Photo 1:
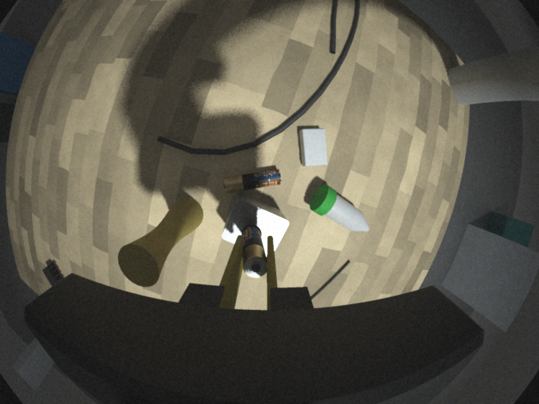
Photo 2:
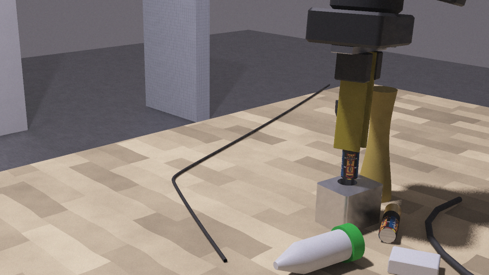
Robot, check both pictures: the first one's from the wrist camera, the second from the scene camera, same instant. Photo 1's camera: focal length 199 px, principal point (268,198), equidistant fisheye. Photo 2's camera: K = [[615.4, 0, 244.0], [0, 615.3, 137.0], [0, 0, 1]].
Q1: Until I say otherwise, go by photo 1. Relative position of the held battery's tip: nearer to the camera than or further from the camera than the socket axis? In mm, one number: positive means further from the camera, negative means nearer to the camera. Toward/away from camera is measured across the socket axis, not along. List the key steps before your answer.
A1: Photo 1: tip at (251,235), socket at (251,234)
Photo 2: tip at (349,176), socket at (347,181)
Let g be the gap along the axis, d the offset away from photo 1's camera, and s the offset to the right in photo 1
s ≈ -0.1 mm
In photo 1 it looks 0.6 mm out along the axis: 0.36 g + 0.93 d = 0.6
In photo 2 it looks 4.4 mm out along the axis: 0.93 g + 0.07 d - 0.36 s = 4.4
Solving: g = 4.8 mm, d = -1.2 mm
So: -1.2
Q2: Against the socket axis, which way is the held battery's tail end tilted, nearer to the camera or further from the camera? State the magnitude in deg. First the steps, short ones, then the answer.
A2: Tip at (251,235)
50 mm back along its center line: (255,267)
If it were straight, that would be at (255,267)
The difference has a component of 0.1 px further from the camera
At about 1.52 px/mm, that's 0.1 / 1.52 = 0.1 mm
Its tail end leans asin(0.1 / 50) = 0° that way
So: 0°
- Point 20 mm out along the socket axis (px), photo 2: (348,159)
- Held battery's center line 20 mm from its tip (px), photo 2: (350,154)
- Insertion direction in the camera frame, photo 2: [-0.02, 0.95, 0.31]
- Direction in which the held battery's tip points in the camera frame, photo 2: [-0.02, 0.95, 0.31]
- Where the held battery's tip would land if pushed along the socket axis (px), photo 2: (348,182)
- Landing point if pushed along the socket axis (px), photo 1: (251,232)
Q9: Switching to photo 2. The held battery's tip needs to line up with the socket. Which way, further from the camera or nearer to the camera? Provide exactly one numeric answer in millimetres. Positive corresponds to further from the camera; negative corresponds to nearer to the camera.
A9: 0.2
